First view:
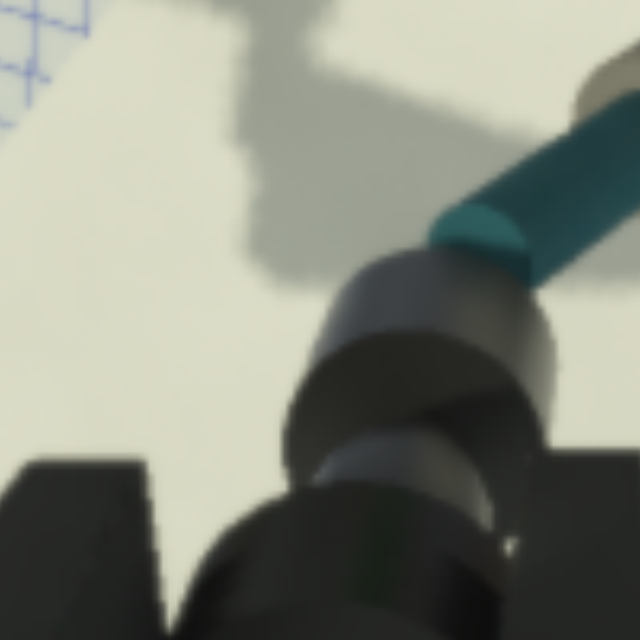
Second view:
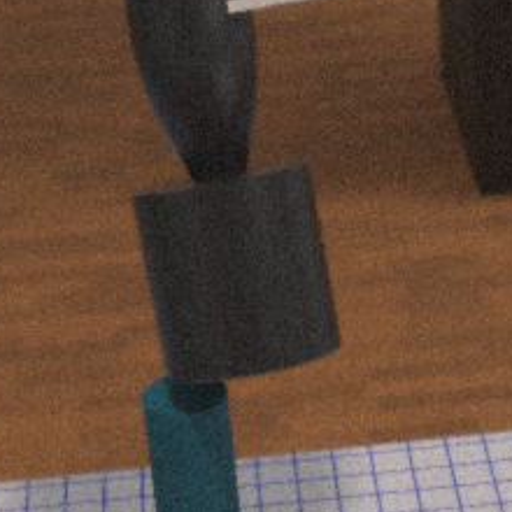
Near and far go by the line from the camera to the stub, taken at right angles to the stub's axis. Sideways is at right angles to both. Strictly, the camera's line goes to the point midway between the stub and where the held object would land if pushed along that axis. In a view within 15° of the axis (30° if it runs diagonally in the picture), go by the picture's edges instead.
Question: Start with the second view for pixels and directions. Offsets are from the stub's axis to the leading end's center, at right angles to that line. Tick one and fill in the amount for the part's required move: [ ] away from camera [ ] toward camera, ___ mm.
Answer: Away from camera, 1 mm
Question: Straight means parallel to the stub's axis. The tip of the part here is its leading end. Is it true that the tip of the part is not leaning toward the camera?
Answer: No
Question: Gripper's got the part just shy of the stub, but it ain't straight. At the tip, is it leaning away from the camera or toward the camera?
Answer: Toward
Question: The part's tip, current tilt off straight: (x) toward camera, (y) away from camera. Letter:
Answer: x
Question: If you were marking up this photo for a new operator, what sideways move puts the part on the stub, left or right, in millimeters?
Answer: Left, 7 mm
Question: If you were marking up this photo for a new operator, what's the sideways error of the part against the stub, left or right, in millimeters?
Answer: Right, 7 mm
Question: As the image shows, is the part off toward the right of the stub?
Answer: Yes
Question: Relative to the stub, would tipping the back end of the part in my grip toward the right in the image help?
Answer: Yes
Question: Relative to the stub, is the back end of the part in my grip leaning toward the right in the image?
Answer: No
